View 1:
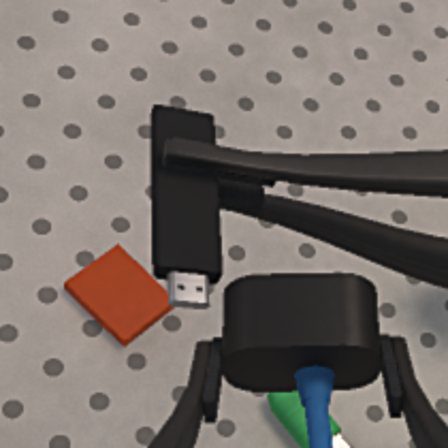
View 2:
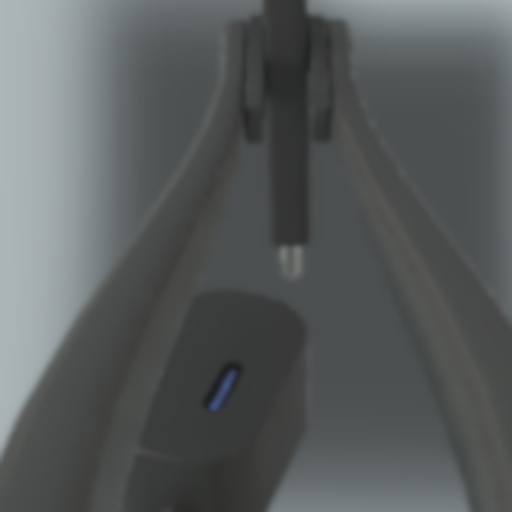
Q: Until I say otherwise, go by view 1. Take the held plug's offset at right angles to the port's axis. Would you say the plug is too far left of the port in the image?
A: Yes
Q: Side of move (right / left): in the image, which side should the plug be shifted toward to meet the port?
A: Right
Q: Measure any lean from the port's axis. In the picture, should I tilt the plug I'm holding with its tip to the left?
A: Yes
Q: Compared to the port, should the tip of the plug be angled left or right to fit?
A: Left.
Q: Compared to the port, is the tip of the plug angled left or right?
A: Right.
